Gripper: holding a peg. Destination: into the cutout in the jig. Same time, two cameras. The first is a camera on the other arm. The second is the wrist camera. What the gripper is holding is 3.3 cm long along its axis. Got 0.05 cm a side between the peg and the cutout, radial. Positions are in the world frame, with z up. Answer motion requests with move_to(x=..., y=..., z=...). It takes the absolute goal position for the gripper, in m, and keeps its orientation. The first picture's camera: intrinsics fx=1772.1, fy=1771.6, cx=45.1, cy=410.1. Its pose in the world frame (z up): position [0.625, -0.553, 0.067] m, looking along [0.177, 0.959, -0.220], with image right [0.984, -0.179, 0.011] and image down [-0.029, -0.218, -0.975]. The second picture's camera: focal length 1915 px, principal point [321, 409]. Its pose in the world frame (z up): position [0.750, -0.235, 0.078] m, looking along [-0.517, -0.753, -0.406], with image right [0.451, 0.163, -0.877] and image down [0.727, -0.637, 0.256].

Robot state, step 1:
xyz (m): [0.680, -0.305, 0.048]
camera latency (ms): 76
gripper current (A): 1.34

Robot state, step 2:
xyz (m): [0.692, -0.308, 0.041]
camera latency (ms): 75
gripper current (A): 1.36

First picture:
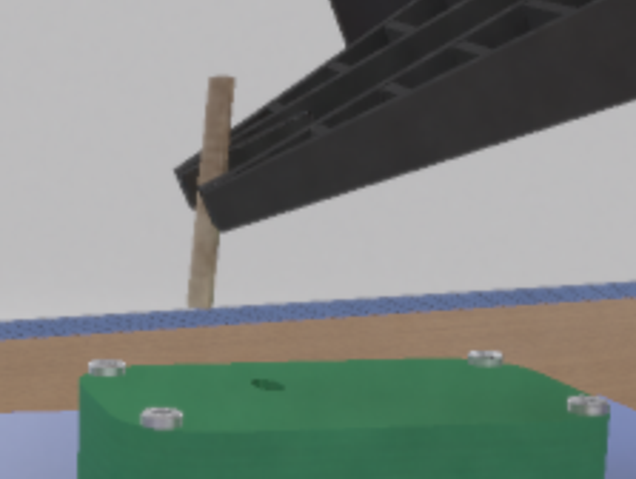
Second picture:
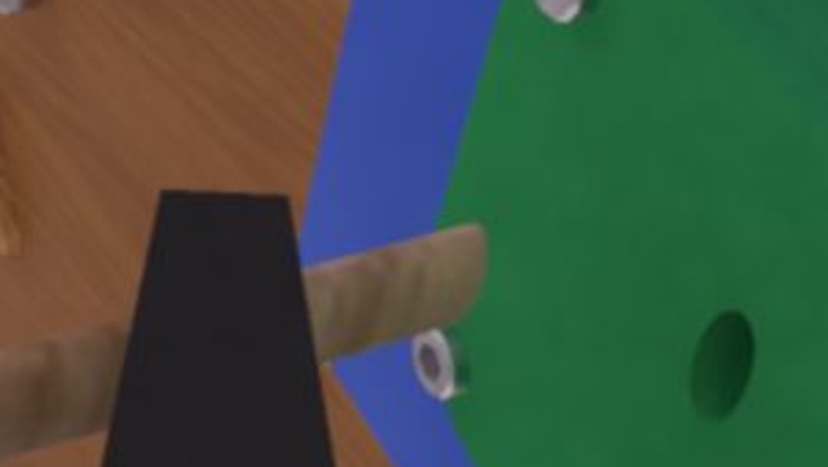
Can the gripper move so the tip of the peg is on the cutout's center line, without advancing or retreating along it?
move_to(x=0.702, y=-0.309, z=0.041)
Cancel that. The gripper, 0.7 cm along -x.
move_to(x=0.685, y=-0.308, z=0.041)
